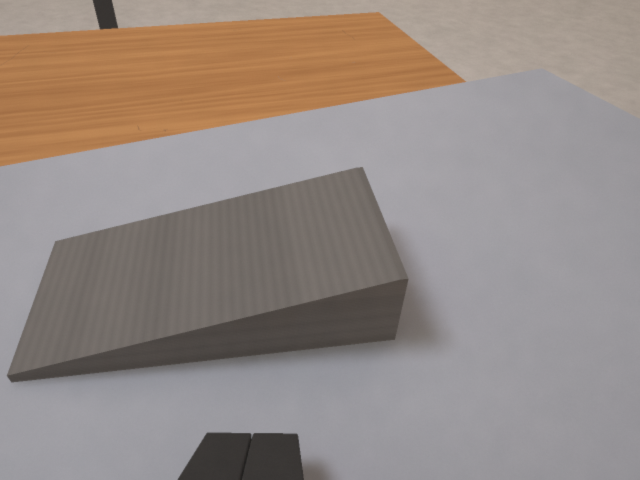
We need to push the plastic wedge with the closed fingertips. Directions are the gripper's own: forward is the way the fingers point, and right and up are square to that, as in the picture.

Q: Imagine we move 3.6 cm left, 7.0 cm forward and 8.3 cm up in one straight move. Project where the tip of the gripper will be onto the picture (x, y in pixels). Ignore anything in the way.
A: (172, 127)

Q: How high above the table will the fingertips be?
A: 2.6 cm

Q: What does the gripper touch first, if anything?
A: The plastic wedge

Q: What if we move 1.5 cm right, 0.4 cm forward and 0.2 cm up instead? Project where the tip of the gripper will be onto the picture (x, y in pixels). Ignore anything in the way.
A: (323, 447)

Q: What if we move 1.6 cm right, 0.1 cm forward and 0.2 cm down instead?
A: (326, 470)

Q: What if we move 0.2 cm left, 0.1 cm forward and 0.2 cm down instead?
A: (242, 469)
